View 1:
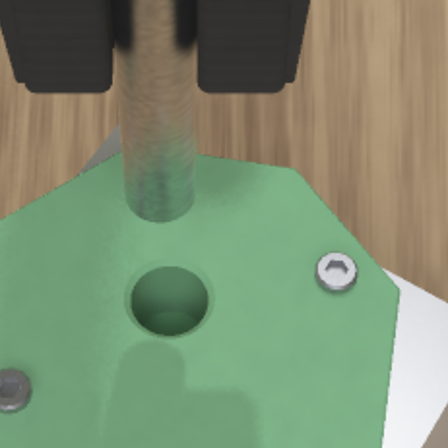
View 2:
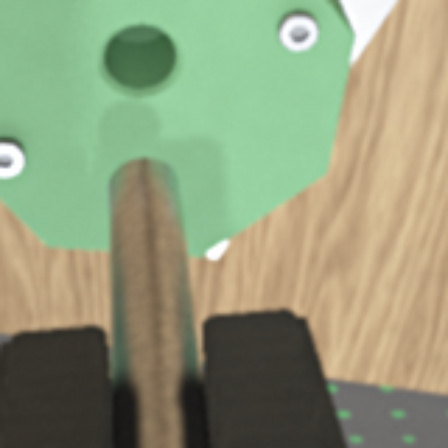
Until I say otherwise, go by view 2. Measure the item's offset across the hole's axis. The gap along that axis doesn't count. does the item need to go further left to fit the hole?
no

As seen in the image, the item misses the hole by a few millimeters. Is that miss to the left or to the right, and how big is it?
To the left, 1 mm

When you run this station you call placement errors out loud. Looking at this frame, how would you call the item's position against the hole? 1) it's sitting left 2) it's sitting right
1

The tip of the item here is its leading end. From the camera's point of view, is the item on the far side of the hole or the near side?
The far side

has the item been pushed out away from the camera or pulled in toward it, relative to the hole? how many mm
pushed out away from the camera, 1 mm
